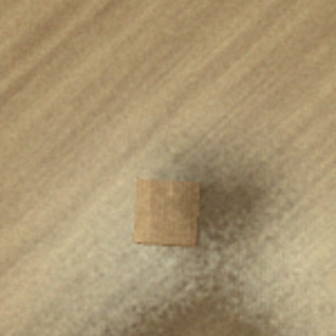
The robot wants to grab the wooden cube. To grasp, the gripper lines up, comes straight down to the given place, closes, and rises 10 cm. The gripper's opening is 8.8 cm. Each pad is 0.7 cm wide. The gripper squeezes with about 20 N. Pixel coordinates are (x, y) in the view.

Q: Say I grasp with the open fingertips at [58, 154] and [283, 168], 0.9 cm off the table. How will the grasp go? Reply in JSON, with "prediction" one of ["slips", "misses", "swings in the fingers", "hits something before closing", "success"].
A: {"prediction": "misses"}
